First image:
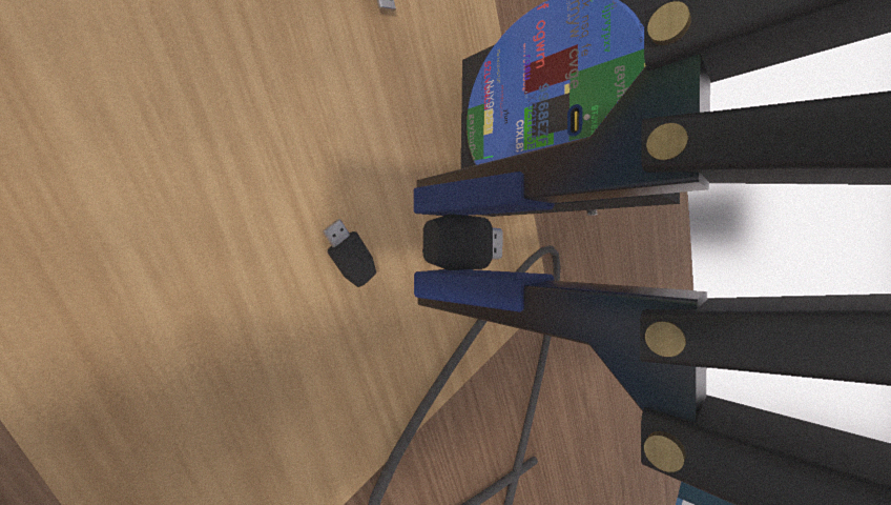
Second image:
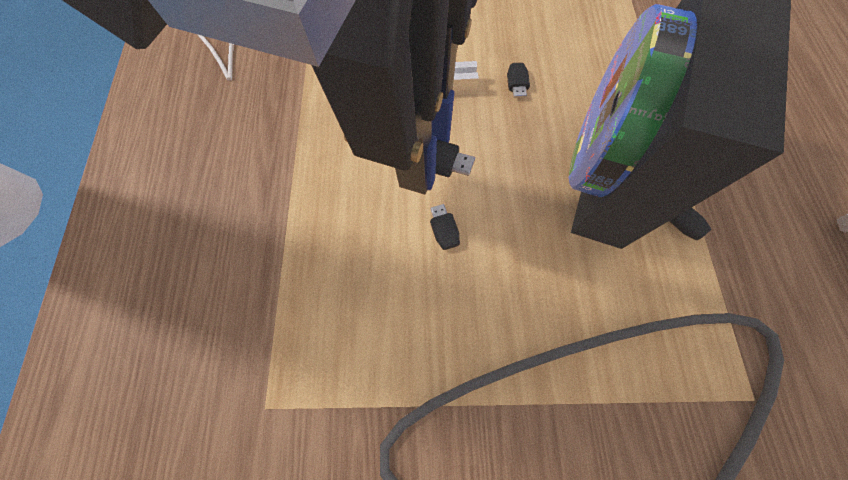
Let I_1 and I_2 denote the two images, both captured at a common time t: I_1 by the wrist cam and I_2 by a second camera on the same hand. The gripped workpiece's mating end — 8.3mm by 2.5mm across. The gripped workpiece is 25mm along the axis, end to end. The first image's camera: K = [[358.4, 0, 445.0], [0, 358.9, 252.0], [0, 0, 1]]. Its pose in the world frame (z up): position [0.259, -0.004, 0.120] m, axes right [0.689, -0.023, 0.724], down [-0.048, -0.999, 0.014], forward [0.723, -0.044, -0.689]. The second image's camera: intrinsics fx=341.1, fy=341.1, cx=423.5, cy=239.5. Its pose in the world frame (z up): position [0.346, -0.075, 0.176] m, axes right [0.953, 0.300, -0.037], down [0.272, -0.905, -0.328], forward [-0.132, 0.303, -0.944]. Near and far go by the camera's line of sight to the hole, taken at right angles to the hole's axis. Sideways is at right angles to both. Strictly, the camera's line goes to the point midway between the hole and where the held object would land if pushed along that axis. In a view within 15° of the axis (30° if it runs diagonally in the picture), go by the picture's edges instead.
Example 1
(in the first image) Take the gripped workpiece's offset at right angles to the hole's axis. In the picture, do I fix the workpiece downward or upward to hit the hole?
Fix it upward in the picture.

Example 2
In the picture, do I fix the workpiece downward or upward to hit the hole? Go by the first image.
Fix it upward in the picture.

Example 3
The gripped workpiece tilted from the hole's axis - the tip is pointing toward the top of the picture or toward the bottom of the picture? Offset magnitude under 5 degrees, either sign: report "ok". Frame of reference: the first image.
ok

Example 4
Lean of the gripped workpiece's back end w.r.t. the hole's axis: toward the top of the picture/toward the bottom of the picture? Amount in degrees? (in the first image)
1.4 degrees down

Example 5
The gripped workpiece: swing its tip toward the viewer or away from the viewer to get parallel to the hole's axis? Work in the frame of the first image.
Away
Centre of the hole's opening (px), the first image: [574, 120]
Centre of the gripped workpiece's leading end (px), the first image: [499, 243]
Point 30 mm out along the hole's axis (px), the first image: [531, 92]
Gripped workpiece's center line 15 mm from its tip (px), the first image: [460, 242]
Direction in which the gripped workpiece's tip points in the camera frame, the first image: [0.72, 0.00, 0.69]
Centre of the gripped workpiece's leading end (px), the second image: [472, 166]
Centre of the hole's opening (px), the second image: [615, 103]
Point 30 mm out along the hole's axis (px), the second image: [539, 83]
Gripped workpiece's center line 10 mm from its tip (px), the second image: [446, 159]
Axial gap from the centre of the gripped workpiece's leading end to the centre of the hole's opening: 43.8 mm
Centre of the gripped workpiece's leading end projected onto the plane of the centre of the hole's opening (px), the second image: [590, 202]
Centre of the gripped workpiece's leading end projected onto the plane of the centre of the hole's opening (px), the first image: [570, 246]
